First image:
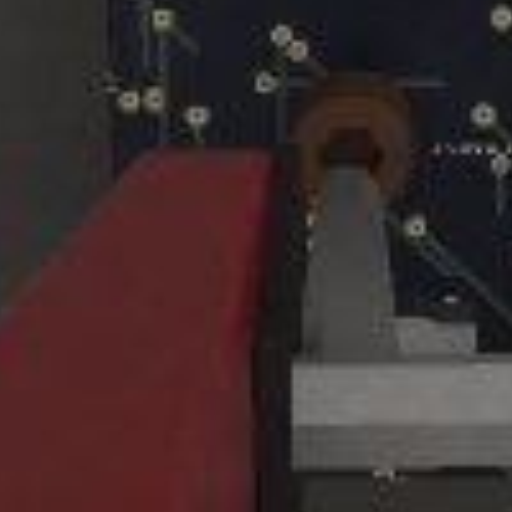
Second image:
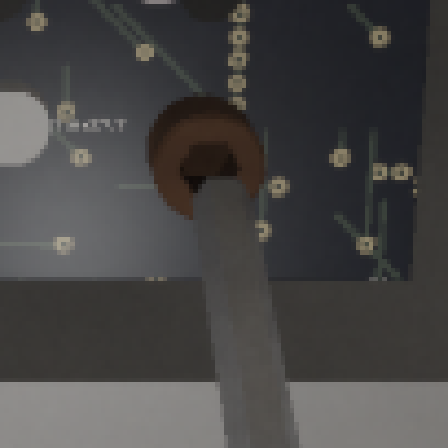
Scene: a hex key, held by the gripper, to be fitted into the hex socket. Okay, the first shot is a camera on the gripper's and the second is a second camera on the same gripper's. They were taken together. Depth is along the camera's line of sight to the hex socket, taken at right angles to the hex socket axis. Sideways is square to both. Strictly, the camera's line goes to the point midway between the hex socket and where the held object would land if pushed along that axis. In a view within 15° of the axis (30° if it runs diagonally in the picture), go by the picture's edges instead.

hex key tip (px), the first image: x=348, y=196
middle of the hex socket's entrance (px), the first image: x=350, y=157
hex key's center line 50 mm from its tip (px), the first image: x=348, y=324
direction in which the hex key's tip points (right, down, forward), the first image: [-0.03, 0.09, 1.00]
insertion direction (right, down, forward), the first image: [-0.01, -0.16, 0.99]
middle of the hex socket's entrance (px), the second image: x=210, y=168
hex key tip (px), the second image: x=221, y=198
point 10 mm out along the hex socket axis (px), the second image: x=224, y=202
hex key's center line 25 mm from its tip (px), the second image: x=252, y=382
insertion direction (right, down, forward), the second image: [0.01, -0.31, 0.95]
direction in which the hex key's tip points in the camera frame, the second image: [0.03, -0.53, 0.85]
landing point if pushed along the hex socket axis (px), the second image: x=209, y=170
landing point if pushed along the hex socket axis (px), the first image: x=350, y=155
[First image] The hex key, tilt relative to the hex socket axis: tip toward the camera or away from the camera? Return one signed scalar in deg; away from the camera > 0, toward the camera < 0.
14
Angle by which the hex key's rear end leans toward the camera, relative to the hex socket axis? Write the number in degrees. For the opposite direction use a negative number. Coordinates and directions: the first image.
14
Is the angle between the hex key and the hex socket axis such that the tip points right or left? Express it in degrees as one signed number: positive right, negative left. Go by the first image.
0
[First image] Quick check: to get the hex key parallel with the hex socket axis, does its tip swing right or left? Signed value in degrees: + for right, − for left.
0
